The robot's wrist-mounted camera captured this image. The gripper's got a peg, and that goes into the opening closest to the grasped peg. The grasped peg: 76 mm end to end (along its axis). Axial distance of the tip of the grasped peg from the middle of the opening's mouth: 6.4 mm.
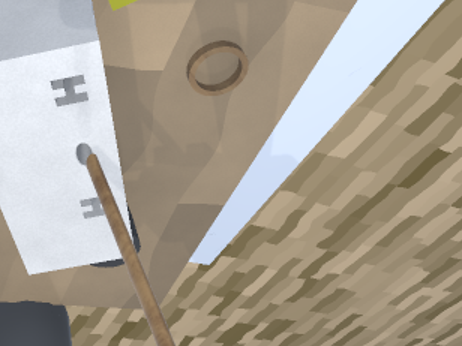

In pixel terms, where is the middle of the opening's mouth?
(84, 155)

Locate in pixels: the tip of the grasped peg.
(91, 162)

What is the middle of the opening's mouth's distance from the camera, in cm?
17.0 cm

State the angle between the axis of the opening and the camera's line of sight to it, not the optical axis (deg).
44

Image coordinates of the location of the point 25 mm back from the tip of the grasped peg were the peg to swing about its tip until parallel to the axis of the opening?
(103, 227)

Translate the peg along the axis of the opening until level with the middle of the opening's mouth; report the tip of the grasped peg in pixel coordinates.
(89, 147)

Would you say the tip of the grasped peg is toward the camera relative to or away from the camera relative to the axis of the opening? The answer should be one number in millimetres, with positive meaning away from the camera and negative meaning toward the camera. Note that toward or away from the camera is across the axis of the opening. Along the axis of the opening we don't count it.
-2.8

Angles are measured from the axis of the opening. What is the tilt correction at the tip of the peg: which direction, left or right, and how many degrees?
Right, 10°

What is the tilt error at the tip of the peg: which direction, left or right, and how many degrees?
Left, 10°

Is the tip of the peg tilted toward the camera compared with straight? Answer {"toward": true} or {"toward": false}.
{"toward": true}

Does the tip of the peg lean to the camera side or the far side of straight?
It leans to the camera side, by 11°.
